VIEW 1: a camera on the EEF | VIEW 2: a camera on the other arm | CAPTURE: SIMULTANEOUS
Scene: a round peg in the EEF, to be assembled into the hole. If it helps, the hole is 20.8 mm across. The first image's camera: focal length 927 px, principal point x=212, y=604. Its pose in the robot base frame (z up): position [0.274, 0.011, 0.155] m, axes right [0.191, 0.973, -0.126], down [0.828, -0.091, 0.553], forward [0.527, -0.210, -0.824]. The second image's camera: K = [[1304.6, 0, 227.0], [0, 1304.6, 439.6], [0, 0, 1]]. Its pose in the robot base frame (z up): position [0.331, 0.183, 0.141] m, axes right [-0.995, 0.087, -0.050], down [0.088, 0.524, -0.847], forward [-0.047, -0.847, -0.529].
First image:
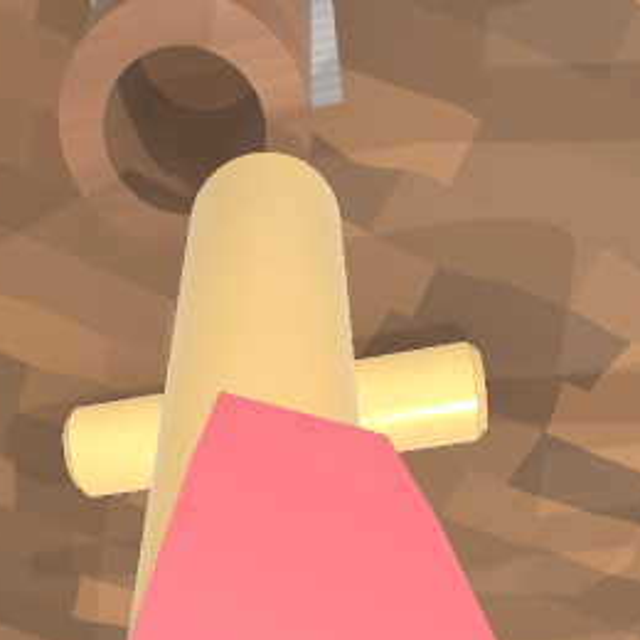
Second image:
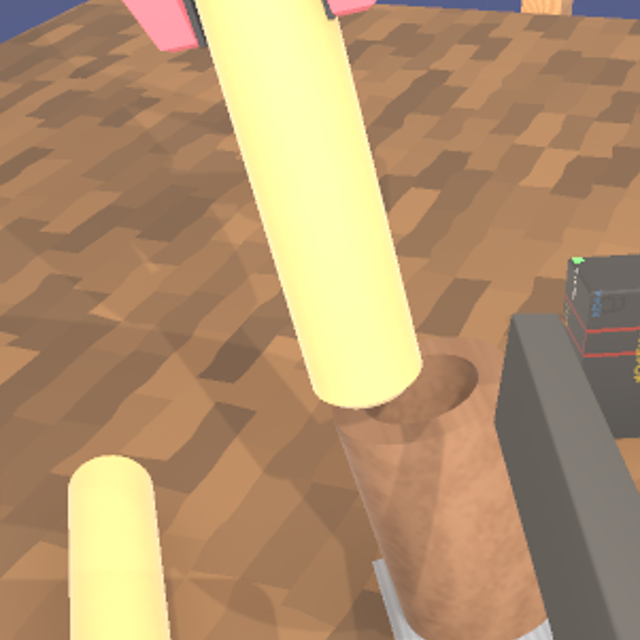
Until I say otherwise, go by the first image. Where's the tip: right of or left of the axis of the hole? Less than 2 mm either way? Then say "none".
right

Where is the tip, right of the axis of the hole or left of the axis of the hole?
right

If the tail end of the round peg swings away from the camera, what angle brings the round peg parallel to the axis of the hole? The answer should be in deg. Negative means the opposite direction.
3

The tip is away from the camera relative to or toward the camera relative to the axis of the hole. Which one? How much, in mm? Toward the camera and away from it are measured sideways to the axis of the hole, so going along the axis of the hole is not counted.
away, 5 mm

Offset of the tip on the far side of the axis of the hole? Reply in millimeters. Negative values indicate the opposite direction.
5

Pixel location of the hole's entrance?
x=184, y=135

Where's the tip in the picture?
x=265, y=222

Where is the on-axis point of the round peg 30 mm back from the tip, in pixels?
x=261, y=355

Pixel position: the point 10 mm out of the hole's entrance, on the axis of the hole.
x=177, y=172

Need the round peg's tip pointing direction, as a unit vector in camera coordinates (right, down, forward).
[0.05, -0.73, 0.68]

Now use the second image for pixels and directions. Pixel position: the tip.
x=369, y=382

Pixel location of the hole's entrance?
x=419, y=388

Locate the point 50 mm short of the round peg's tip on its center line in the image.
x=292, y=102

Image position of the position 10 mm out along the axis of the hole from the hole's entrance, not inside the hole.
x=404, y=340

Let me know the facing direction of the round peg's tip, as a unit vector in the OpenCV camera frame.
[0.28, 0.79, 0.55]

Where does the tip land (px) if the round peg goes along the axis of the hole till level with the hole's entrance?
x=385, y=430

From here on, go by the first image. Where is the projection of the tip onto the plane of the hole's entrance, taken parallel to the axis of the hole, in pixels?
x=267, y=184

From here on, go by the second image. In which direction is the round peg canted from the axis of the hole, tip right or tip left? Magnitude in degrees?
left, 3 degrees

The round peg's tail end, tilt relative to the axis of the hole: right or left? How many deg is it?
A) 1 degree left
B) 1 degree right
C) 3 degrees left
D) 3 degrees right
D

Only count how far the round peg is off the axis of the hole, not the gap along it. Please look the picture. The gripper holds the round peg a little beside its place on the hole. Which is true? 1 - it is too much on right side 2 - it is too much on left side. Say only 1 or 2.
2

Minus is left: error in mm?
-8 mm
